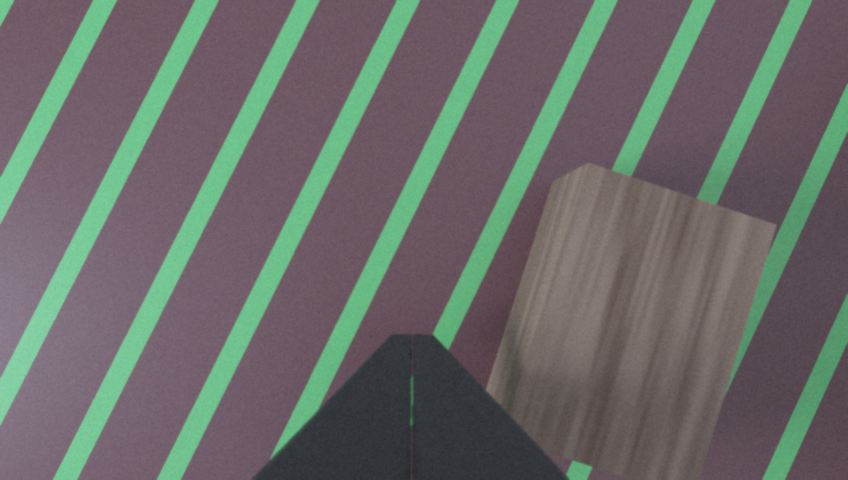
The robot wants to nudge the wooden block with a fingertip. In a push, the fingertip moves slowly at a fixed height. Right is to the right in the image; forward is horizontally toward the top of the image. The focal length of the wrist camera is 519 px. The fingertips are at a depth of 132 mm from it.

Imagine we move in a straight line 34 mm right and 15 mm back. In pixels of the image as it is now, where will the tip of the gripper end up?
(545, 400)

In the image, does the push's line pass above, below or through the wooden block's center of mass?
Below it

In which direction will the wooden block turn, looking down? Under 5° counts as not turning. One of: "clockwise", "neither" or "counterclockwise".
counterclockwise

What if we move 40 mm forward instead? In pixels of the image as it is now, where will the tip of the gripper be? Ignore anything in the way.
(412, 185)

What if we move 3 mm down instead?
(411, 338)

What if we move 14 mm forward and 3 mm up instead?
(412, 286)

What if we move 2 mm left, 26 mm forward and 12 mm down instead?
(406, 239)
